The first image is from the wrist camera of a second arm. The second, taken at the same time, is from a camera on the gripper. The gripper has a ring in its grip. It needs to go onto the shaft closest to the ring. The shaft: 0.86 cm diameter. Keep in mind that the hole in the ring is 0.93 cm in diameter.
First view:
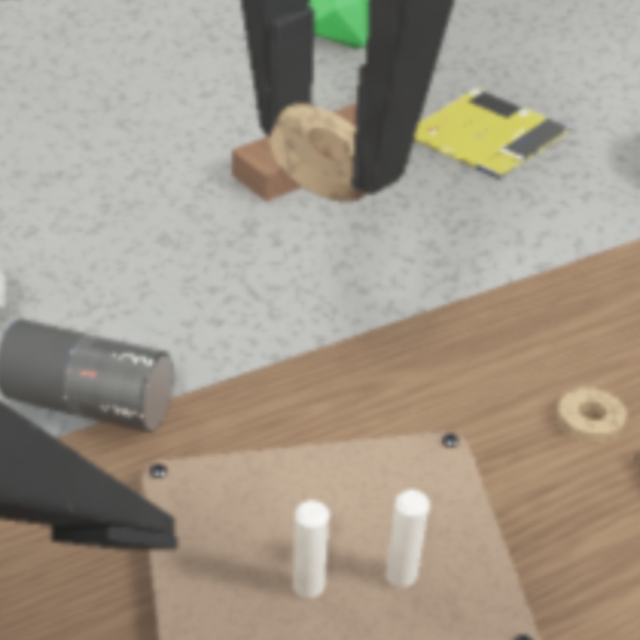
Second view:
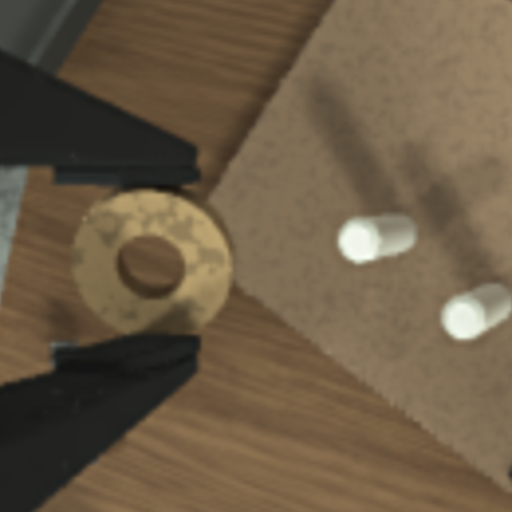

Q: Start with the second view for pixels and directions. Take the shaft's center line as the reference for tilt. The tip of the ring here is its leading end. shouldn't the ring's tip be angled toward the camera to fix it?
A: yes
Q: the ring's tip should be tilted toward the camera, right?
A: yes
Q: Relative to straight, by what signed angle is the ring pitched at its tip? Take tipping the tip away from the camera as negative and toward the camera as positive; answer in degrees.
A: -12°
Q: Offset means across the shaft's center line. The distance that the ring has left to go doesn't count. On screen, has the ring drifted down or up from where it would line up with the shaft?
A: Up
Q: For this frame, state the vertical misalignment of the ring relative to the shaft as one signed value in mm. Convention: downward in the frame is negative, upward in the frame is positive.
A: +3.0 mm
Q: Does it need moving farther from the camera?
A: Yes.
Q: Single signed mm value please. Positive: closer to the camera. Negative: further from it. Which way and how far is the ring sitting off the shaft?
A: 1.6
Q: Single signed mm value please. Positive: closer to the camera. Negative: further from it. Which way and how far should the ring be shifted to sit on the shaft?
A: -1.6
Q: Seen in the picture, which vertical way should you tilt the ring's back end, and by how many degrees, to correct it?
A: Up, 22°
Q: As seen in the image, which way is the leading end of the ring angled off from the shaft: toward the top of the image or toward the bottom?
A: top
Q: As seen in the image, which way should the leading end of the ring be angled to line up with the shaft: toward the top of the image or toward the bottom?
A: bottom
